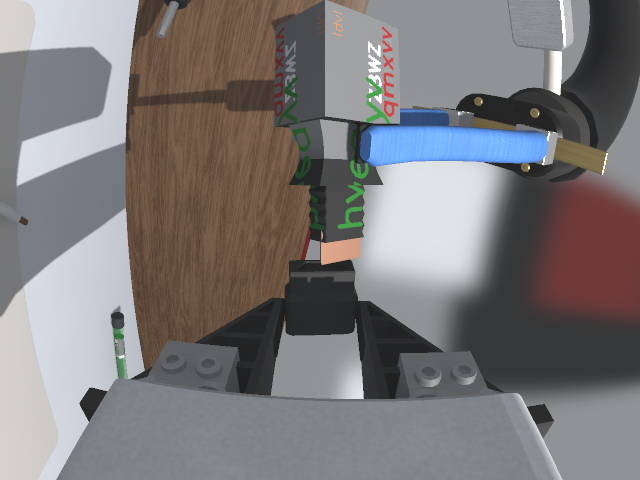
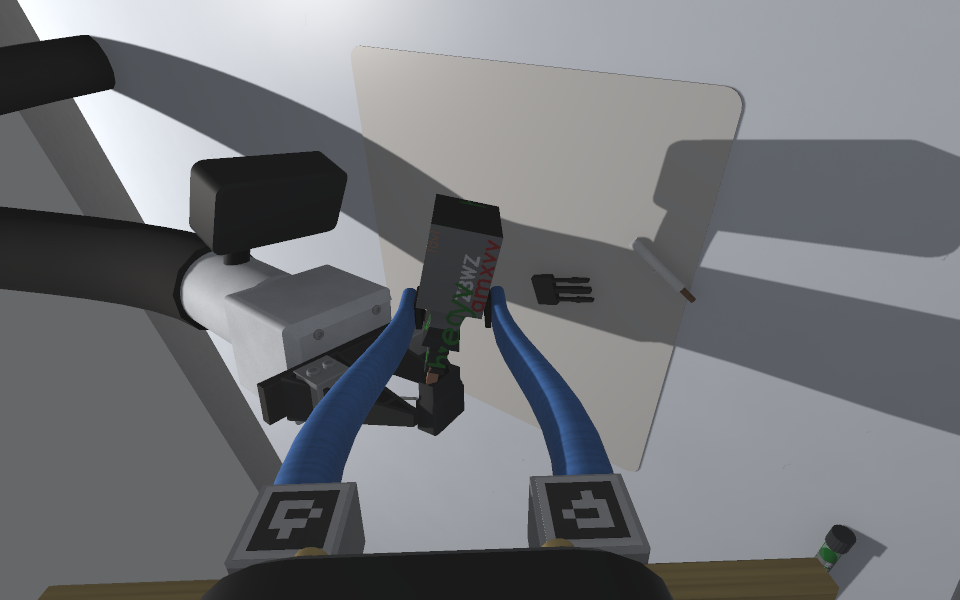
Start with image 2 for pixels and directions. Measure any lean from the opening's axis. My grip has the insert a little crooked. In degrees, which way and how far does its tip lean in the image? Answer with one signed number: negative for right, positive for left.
12°

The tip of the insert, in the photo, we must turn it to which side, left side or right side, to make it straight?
right

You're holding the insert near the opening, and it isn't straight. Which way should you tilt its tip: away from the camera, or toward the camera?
toward

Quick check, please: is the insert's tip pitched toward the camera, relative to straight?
No

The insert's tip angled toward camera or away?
away

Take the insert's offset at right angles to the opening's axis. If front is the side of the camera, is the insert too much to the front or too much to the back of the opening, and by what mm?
Too much to the front, 3.1 mm.

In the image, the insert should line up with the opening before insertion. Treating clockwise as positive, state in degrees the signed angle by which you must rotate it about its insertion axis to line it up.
+33°

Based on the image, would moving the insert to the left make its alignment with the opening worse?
Yes

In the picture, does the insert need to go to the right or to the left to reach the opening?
It needs to go to the right.
